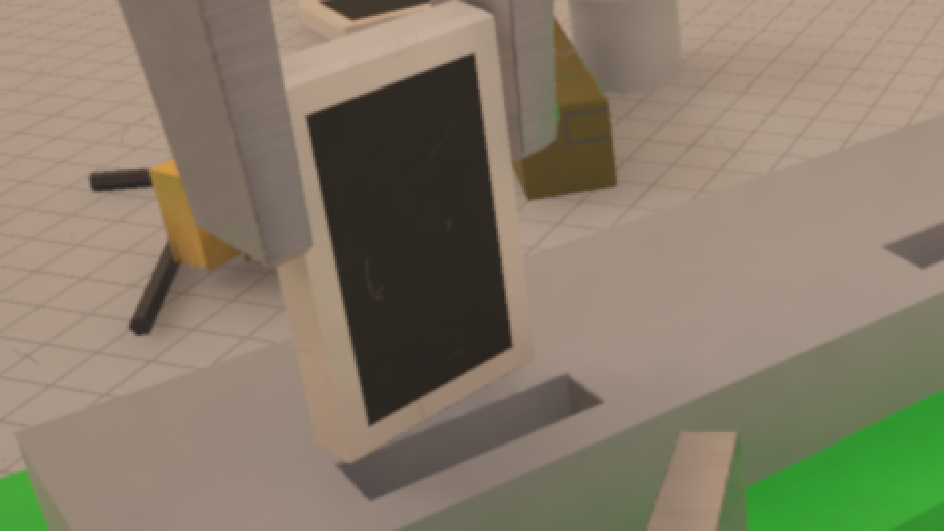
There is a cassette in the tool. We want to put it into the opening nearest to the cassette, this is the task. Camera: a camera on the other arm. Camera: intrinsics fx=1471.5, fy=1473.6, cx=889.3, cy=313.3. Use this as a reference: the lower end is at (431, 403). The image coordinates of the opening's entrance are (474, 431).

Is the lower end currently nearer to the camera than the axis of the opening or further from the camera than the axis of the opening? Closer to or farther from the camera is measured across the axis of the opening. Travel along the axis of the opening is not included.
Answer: further
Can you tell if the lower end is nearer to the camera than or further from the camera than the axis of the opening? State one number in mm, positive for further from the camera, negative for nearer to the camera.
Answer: +4
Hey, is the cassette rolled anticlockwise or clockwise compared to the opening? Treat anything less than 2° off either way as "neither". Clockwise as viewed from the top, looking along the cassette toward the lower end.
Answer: anticlockwise
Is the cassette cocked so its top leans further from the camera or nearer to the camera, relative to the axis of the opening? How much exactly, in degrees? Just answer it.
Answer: 3.1° nearer
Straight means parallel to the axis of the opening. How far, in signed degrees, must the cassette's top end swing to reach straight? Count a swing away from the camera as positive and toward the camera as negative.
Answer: +3.1°
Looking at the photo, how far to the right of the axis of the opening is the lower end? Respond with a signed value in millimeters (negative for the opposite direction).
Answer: -5
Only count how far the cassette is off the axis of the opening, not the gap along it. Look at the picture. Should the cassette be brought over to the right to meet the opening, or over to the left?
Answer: right
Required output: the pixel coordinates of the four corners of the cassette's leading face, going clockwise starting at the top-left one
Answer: (327, 446), (502, 349), (527, 363), (352, 462)
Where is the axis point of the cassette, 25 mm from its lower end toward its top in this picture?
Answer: (407, 260)
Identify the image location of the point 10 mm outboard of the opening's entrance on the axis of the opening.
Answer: (464, 375)
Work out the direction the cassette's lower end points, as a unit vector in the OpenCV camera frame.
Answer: [-0.03, 0.84, 0.54]
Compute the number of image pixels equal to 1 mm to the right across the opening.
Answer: 6.9
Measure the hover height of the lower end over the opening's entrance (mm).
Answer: 4
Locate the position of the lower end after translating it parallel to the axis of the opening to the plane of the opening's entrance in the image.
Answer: (435, 424)
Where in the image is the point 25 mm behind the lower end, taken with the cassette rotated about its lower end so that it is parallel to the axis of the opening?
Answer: (402, 256)
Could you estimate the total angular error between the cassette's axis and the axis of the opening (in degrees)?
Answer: 3.3
